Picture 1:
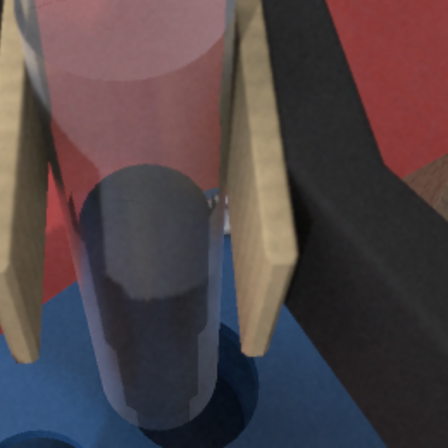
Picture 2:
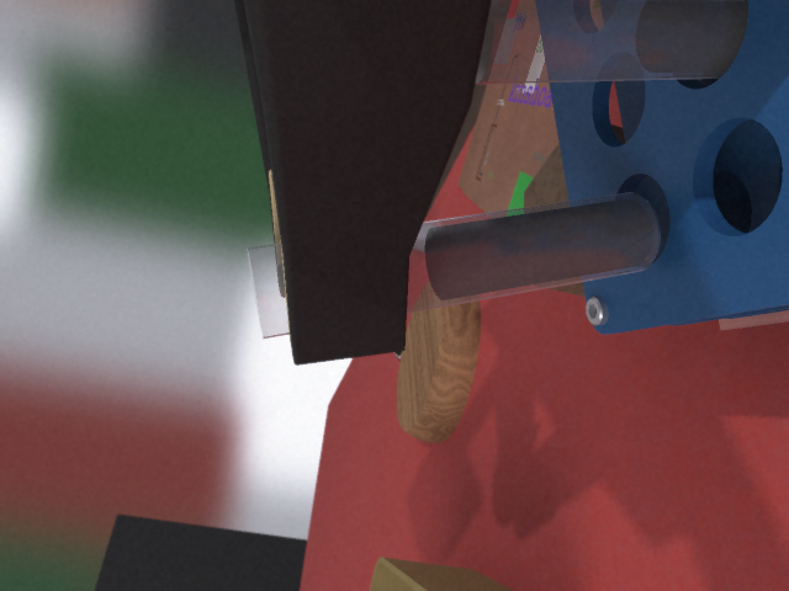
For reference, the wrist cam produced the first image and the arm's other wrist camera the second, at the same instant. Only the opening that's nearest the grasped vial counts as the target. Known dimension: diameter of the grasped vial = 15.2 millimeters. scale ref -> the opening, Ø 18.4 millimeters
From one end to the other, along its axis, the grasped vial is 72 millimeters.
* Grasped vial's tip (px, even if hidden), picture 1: (159,372)
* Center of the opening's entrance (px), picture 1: (190,381)
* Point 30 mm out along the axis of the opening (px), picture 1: (201,297)
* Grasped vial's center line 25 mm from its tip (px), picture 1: (151,290)
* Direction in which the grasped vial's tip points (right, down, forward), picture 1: [0.04, 0.65, 0.76]
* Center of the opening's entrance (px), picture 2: (638,220)
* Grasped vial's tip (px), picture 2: (636,231)
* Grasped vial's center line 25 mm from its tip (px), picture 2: (516,251)
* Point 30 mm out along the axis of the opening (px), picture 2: (496,232)
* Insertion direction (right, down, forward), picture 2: [0.97, -0.10, 0.22]
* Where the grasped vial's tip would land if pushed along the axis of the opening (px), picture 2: (651,230)
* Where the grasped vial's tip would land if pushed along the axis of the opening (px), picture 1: (158,379)
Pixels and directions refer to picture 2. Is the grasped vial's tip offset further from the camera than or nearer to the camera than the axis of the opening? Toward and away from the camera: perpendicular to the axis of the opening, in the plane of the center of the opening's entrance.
Nearer
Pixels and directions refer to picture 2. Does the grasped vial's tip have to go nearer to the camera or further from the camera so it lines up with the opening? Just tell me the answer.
Further
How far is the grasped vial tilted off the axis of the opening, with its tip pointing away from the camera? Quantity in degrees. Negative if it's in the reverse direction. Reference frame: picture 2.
1
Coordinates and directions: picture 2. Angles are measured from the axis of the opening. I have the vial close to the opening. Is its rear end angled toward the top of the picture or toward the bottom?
Bottom
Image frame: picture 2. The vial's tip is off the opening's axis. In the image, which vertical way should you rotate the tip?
Down
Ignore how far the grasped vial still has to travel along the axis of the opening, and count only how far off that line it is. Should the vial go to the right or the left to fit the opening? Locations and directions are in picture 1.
It should go to the right.
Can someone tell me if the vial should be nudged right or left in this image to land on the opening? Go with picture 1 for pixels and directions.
It should be nudged right.
